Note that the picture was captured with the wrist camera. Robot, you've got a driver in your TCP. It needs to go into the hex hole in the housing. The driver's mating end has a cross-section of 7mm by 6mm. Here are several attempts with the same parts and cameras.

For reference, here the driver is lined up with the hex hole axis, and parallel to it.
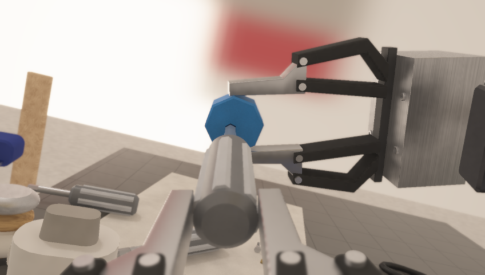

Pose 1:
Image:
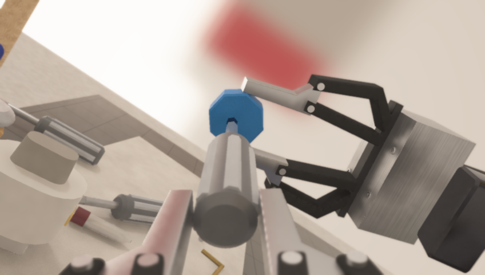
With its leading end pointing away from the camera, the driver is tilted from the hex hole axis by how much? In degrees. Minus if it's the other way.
0

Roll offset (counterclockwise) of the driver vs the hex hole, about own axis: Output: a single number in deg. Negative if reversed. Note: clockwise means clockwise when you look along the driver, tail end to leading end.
0
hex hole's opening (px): (232, 122)

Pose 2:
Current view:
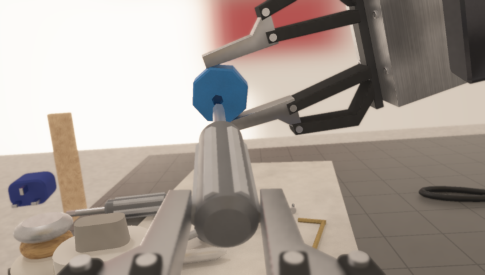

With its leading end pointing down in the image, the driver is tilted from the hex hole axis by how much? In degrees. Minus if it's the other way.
-5

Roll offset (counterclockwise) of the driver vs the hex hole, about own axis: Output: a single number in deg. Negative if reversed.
3
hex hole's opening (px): (217, 100)

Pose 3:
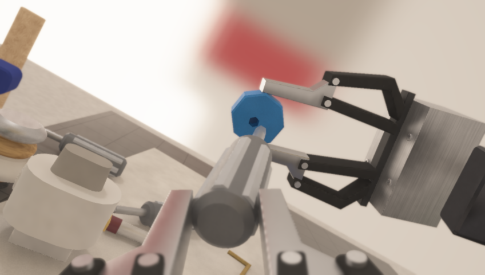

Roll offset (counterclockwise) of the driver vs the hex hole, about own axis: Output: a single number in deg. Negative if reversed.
17
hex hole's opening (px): (253, 122)

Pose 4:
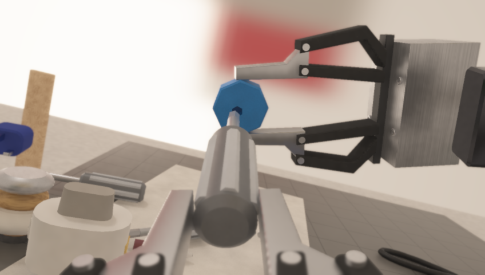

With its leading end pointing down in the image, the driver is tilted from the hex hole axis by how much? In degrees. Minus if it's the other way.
-5

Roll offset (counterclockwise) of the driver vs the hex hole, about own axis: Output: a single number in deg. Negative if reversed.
-16
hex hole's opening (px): (237, 111)

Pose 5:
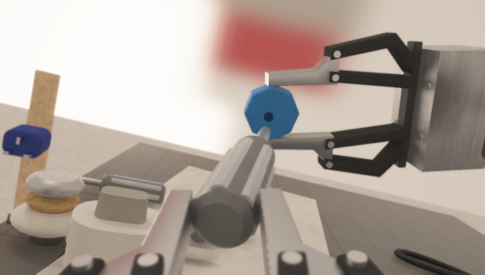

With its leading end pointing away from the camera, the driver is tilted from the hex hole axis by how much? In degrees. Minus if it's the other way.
4

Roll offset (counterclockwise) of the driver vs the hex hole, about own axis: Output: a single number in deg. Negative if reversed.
2
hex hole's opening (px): (268, 117)

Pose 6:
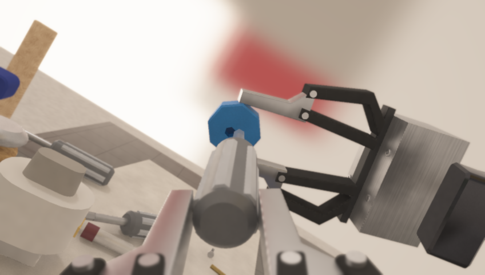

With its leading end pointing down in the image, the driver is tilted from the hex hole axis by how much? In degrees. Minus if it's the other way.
-1

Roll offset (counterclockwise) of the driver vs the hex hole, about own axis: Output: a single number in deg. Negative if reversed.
18
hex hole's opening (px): (230, 132)

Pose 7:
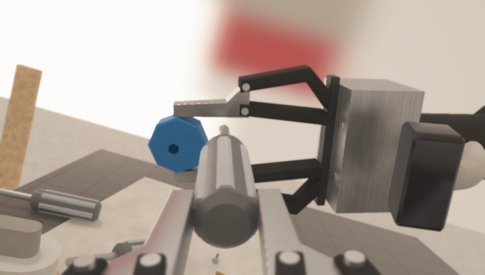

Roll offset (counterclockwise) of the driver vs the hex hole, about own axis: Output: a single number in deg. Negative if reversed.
-5
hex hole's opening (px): (173, 149)
